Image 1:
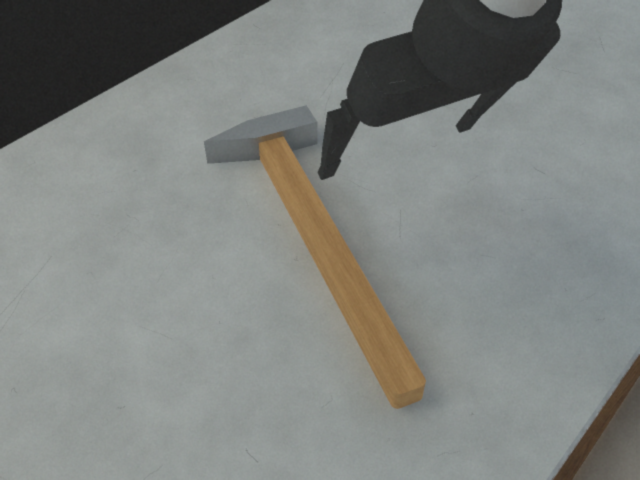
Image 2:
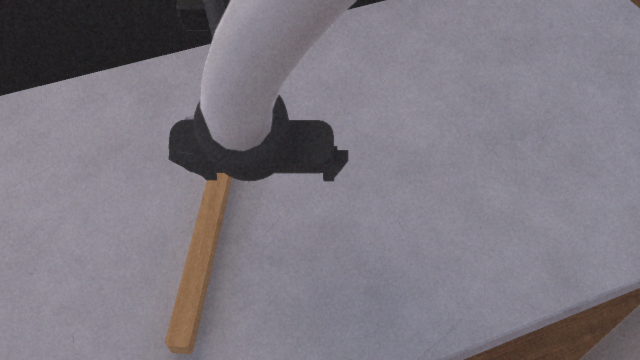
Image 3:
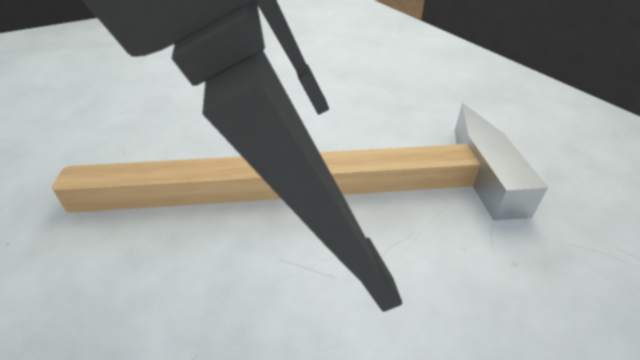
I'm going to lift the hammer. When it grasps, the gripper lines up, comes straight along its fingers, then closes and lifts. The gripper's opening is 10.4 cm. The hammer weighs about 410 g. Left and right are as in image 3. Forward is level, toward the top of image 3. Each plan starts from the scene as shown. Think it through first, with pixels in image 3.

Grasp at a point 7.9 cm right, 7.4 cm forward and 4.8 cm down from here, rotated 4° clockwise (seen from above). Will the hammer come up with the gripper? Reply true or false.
Open fingertips: [432, 116] and [492, 217]
Their height above the table: 1.4 cm
Way in: clear.
The fingers overlap it by 0.6 cm from their tips.
Width at the pads: 2.1 cm
Once gripped, the pads press on it head-on.
Weight: about 410 g
Center of mass: [459, 165]
The pads can hold that.
Answer: true

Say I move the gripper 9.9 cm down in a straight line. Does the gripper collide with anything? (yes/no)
Path of the gripper's tip: [346, 177] to [337, 305]
Height above the table: 6.1 cm to -3.8 cm
After 4.3 cm, a finger hits the hammer at [317, 175].
Answer: yes

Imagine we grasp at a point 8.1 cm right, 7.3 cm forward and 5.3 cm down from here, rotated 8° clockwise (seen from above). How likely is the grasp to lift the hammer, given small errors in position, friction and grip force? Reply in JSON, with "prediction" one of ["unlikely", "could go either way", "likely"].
Open fingertips: [438, 123] and [488, 225]
Their height above the table: 0.9 cm
Way in: clear.
The fingers overlap it by 1.1 cm from their tips.
Width at the pads: 2.2 cm
Once gripped, the pads press on it head-on.
Weight: about 410 g
Center of mass: [459, 165]
The pads can hold that.
Answer: {"prediction": "likely"}

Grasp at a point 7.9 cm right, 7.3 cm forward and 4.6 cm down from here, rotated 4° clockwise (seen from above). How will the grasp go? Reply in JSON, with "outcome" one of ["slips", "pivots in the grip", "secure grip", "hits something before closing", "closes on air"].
Open fingertips: [433, 116] and [495, 218]
Their height above the table: 1.5 cm
Way in: clear.
The fingers overlap it by 0.4 cm from their tips.
Width at the pads: 2.1 cm
Once gripped, the pads press on it head-on.
Weight: about 410 g
Center of mass: [459, 165]
The pads can hold that.
Answer: {"outcome": "secure grip"}

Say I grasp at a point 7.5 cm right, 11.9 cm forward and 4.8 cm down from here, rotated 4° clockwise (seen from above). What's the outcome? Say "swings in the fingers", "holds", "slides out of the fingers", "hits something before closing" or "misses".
Open fingertips: [416, 89] and [463, 167]
Their height above the table: 1.3 cm
Way in: a finger hits the hammer at [459, 166].
Answer: hits something before closing

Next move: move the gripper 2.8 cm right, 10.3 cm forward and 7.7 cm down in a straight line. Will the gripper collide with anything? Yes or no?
Path of the gripper's tip: [346, 177] to [371, 166]
Height above the table: 6.1 cm to -1.5 cm
After 10.4 cm, a finger hits the table at [344, 120].
Answer: Yes
